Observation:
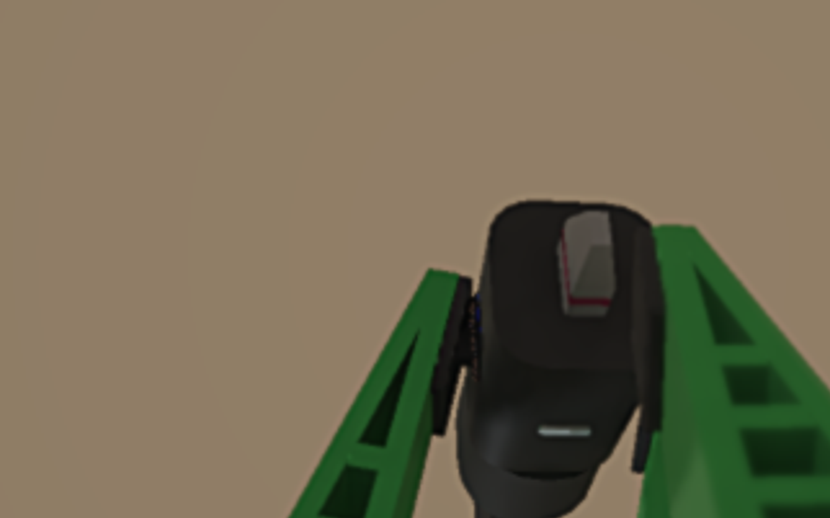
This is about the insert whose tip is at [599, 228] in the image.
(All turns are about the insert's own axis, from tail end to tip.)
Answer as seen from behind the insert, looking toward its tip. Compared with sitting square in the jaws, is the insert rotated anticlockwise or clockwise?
clockwise
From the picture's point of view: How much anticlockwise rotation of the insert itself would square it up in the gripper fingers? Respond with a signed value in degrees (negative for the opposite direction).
-14
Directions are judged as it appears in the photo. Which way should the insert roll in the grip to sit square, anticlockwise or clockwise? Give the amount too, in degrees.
clockwise, 14 deg
